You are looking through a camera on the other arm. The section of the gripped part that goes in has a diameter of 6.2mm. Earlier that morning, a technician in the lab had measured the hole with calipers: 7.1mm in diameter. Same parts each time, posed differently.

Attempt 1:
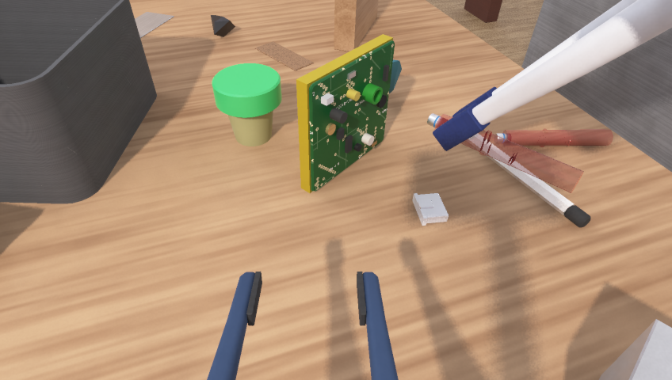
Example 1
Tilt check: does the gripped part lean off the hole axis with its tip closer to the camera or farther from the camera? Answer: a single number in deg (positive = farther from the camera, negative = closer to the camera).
0
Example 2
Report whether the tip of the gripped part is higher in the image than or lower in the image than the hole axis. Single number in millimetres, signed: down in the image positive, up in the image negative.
0.0

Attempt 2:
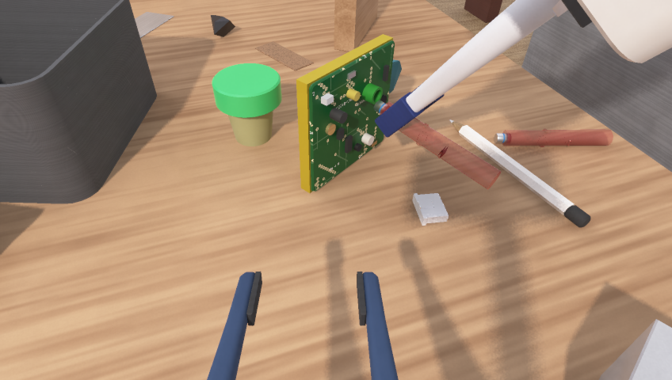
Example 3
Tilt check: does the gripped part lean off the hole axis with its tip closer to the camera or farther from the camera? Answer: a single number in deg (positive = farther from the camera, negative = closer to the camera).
-3
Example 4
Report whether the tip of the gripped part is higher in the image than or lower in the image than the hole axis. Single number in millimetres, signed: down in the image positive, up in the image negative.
4.5

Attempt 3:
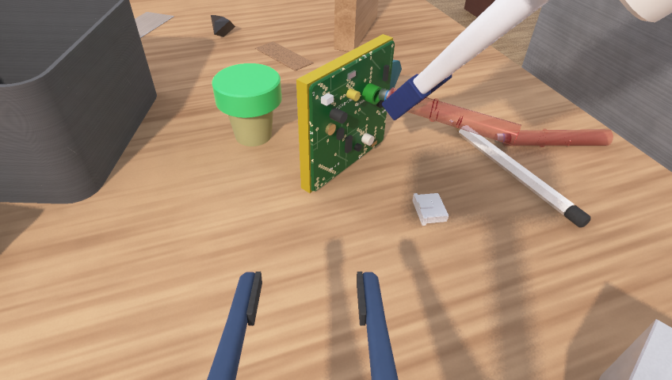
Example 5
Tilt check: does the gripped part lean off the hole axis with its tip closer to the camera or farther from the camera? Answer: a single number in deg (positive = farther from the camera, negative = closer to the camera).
-9
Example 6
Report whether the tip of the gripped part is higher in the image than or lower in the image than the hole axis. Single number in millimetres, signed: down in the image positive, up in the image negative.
-1.8

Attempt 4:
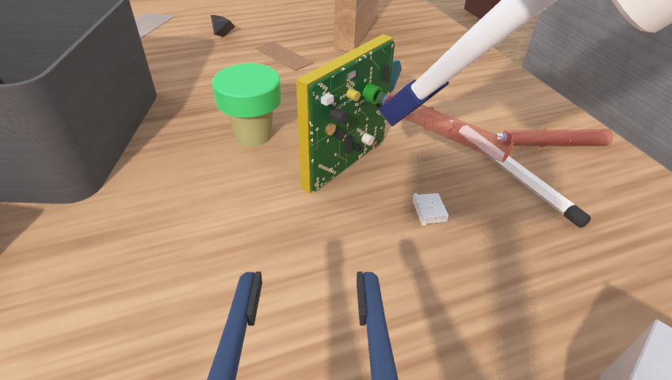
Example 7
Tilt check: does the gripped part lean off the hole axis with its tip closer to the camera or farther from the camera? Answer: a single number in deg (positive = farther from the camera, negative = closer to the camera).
0
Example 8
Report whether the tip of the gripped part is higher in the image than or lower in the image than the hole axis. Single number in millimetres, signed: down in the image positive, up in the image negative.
0.2

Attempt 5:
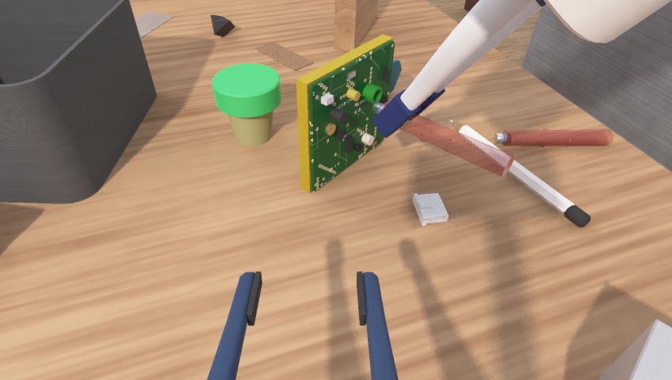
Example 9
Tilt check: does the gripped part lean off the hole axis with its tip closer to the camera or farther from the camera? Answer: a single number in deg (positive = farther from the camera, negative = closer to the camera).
0
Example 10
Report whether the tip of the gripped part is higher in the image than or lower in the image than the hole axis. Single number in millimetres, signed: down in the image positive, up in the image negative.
5.8
